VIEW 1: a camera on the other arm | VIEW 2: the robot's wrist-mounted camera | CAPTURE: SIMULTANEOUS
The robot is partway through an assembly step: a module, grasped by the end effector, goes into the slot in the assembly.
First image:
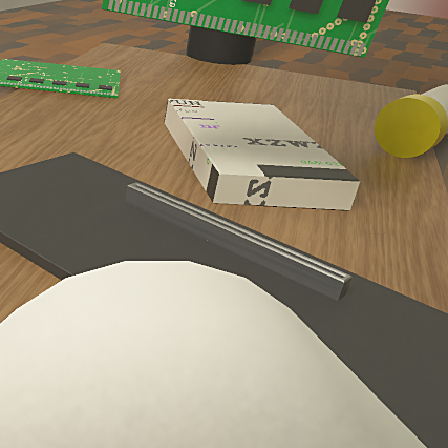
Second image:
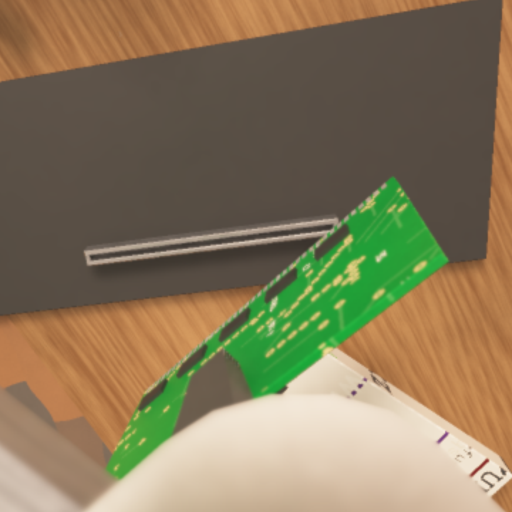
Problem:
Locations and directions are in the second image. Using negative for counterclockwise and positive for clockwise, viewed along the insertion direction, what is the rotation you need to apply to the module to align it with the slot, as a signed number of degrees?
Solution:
+37°

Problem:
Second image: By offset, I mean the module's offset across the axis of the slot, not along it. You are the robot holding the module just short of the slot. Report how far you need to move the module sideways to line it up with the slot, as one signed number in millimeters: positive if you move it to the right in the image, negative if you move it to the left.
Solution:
-14 mm

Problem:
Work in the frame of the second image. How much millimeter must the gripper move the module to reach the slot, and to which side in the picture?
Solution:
14 mm to the left

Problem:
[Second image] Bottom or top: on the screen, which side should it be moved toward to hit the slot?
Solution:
bottom

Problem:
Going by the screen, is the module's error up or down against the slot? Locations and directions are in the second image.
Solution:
The error is up on the screen.

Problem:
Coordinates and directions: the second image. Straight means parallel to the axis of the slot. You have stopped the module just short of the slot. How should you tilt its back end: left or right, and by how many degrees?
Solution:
Right, 6°

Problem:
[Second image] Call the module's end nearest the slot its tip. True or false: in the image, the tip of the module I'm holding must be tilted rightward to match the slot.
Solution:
False

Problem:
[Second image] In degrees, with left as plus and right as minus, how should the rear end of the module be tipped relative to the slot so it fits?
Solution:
-6°
